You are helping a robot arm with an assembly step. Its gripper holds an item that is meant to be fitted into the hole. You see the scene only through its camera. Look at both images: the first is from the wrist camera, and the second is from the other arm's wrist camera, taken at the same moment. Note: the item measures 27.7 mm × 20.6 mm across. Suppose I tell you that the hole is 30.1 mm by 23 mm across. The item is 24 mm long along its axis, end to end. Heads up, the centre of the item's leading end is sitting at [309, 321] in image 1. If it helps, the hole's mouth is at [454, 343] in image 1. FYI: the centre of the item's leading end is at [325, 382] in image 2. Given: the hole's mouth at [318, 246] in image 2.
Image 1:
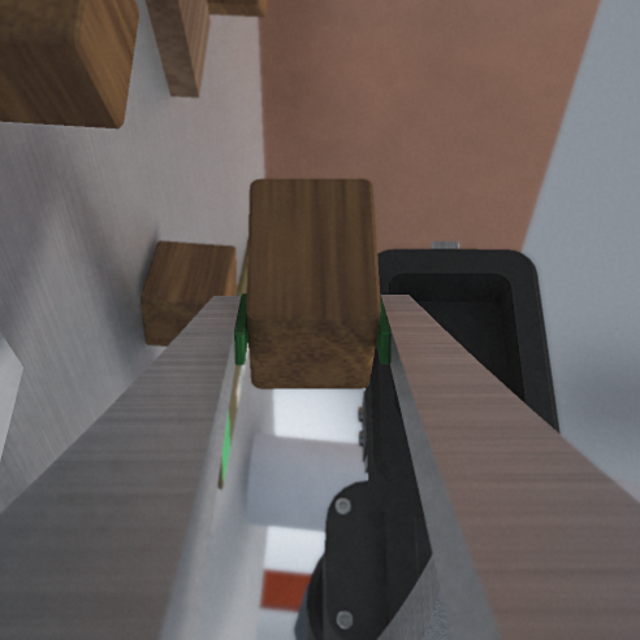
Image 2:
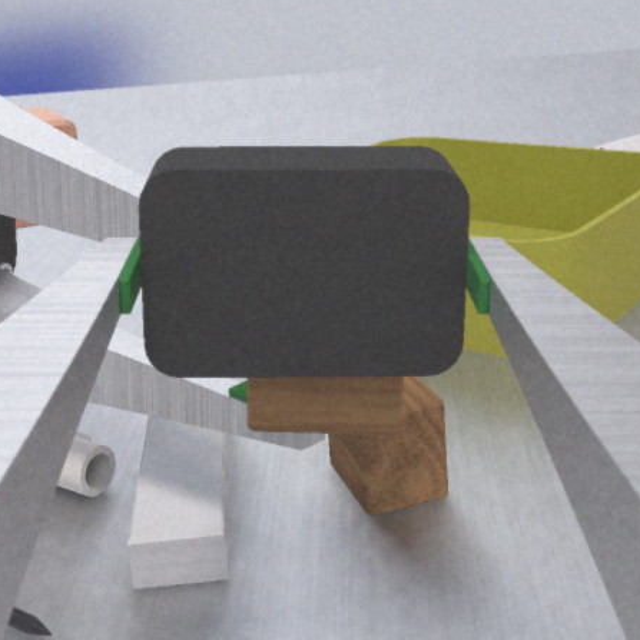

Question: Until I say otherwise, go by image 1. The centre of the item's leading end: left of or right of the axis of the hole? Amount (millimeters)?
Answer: left, 26.5 mm
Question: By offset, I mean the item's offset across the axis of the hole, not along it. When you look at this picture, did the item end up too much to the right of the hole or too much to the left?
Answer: left
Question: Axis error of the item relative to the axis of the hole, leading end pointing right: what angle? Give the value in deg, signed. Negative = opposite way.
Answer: -0.5
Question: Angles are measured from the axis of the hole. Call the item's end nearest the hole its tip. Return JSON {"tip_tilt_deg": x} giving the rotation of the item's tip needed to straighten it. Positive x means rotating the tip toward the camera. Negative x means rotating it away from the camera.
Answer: {"tip_tilt_deg": -2.6}
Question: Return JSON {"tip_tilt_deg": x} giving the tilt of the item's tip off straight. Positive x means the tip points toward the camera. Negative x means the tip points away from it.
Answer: {"tip_tilt_deg": 2.6}
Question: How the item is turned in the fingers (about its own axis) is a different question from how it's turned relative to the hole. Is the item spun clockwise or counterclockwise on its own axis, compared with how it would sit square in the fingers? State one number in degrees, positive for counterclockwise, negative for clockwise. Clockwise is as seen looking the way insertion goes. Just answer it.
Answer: 0.0
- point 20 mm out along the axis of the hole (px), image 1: [470, 288]
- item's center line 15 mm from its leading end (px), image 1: [311, 276]
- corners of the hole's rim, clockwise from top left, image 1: [388, 273], [509, 273], [527, 420], [395, 419]
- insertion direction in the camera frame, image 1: [0.04, 0.52, 0.86]
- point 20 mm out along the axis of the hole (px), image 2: [313, 213]
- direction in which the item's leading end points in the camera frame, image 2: [-0.03, 0.28, -0.96]
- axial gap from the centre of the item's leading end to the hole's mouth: 5.0 mm
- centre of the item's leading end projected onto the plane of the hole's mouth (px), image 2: [326, 394]
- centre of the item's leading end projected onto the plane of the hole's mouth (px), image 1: [309, 334]
